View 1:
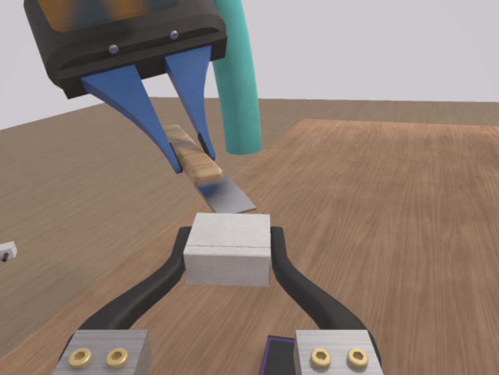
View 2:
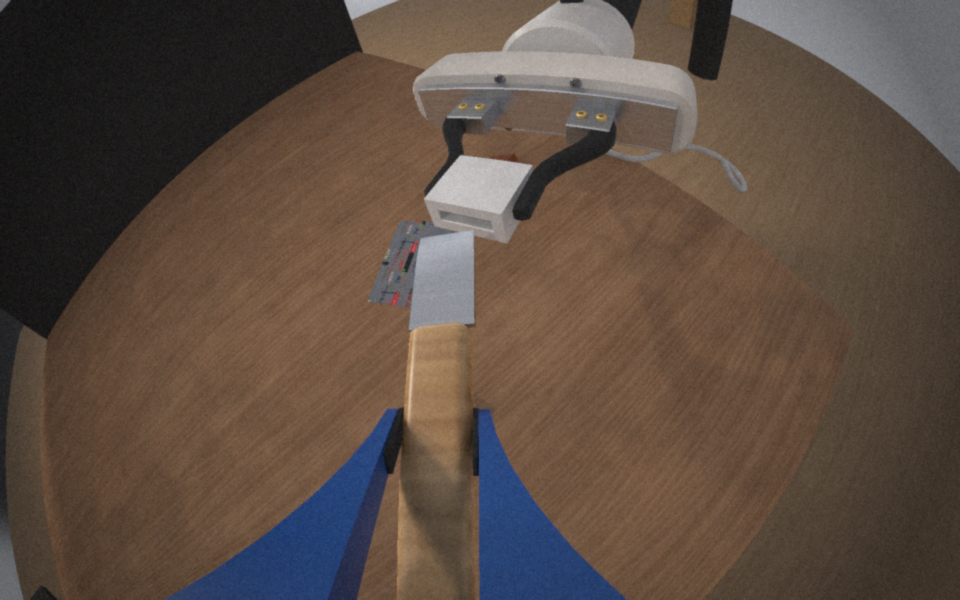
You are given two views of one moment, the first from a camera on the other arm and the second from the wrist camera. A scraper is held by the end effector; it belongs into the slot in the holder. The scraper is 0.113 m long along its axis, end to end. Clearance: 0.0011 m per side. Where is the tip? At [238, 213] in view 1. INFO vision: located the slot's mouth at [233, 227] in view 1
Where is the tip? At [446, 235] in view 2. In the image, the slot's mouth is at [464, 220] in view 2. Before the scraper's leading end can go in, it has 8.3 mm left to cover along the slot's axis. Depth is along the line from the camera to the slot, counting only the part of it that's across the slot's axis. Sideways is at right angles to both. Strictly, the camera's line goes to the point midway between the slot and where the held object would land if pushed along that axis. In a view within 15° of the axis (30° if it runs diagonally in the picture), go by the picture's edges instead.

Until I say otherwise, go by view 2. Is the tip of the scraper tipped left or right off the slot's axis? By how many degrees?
22° left
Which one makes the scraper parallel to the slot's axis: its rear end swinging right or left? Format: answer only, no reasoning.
left
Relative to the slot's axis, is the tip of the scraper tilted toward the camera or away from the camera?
away
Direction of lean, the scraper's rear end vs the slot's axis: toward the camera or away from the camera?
toward
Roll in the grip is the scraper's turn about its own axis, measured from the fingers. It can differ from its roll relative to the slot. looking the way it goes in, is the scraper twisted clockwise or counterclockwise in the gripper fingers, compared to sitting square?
counterclockwise
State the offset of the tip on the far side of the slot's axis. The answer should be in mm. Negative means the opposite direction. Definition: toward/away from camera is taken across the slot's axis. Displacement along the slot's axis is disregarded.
-0.5
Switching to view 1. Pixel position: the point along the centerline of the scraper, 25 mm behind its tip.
[216, 187]
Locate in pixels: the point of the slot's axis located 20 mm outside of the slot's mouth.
[237, 202]
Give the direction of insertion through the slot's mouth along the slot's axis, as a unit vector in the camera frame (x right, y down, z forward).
[-0.04, 0.45, -0.89]
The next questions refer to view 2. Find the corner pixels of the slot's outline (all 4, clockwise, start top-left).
[438, 210], [490, 221], [492, 231], [441, 219]
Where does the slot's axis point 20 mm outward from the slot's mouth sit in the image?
[432, 268]
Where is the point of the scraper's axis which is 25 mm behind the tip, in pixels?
[443, 304]
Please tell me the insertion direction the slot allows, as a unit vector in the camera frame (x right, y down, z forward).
[0.45, -0.79, 0.42]
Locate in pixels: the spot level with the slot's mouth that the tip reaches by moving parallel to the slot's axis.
[460, 216]
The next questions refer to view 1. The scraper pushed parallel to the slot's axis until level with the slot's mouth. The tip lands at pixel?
[236, 224]
